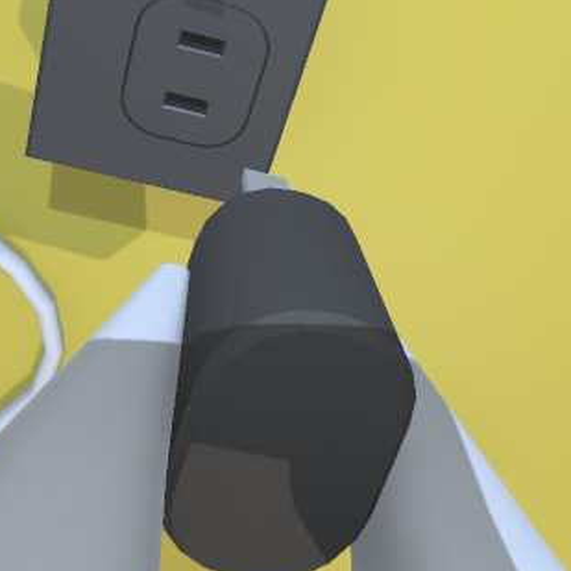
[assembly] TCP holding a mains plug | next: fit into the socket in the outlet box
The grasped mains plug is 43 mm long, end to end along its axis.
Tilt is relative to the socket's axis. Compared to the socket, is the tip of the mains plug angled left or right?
Left.
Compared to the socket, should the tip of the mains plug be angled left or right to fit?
Right.
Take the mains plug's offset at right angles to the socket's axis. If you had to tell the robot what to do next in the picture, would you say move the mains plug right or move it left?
I'd say move it left.
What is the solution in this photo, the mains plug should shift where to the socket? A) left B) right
A
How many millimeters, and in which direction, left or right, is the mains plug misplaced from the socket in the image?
12.1 mm, right
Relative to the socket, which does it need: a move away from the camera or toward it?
toward
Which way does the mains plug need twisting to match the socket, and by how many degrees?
Counterclockwise, 3°
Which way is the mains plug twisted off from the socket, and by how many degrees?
Clockwise, 3°
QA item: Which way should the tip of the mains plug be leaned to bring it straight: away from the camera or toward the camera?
The tip should be leaned 12° toward the camera.
